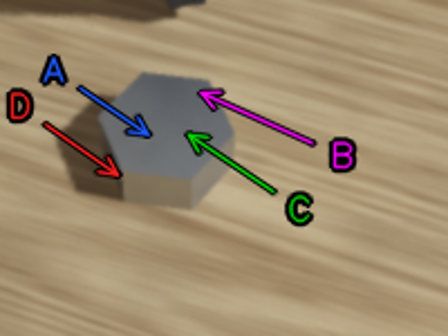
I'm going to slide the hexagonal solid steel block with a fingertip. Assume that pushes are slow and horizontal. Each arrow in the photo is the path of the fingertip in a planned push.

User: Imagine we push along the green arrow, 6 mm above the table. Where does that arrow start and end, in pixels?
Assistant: From (273, 191) to (189, 134)

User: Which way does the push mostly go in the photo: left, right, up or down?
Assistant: left

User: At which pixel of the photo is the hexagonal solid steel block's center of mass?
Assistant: (166, 140)

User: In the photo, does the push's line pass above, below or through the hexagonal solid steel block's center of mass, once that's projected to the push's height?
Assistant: Above it

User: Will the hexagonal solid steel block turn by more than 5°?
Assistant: Yes.
